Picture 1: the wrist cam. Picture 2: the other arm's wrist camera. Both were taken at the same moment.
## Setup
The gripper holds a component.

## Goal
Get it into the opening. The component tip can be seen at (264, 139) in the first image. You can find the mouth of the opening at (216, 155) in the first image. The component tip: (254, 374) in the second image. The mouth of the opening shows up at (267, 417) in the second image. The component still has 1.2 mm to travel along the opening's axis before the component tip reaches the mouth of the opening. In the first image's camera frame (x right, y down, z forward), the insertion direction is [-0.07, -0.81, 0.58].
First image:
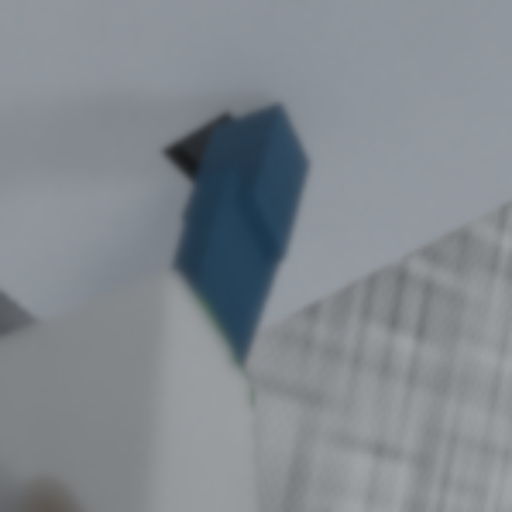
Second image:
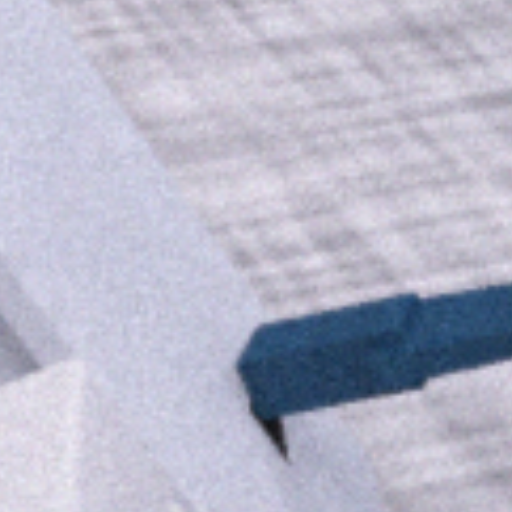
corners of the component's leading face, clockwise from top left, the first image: (224, 123), (280, 102), (304, 155), (249, 174)
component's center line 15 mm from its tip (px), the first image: (230, 247)
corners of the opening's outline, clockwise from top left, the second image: (247, 373), (282, 422), (287, 462), (252, 413)
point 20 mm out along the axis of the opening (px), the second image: (498, 297)
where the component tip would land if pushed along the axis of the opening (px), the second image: (240, 381)
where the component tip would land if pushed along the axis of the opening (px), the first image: (262, 128)
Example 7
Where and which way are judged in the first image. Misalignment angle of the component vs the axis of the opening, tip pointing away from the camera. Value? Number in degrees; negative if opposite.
15
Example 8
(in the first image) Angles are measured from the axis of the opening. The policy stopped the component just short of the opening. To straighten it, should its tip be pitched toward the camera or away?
Its tip should be pitched toward the camera.
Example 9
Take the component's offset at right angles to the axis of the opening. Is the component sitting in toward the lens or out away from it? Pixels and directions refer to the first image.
in
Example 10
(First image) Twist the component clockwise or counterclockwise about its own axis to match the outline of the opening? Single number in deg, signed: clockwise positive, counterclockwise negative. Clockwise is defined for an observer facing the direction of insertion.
-8
